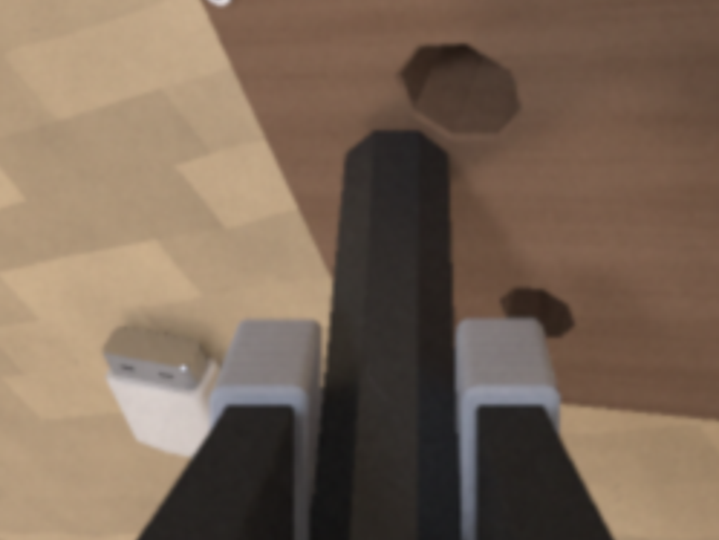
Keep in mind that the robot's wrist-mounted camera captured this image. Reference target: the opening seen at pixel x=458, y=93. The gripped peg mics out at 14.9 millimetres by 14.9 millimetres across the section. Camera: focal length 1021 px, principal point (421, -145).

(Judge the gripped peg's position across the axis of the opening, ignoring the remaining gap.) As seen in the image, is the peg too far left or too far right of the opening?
Too far left
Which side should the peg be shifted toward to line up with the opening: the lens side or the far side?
the lens side
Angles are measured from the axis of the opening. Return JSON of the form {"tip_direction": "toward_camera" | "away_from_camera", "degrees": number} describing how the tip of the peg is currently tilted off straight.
{"tip_direction": "away_from_camera", "degrees": 9}
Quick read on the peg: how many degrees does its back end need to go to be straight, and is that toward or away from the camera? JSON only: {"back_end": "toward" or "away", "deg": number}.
{"back_end": "away", "deg": 9}
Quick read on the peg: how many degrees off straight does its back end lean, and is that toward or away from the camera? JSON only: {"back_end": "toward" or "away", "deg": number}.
{"back_end": "toward", "deg": 9}
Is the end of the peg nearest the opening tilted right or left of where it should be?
left
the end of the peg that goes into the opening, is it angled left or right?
left
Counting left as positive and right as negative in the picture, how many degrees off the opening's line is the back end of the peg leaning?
-15°
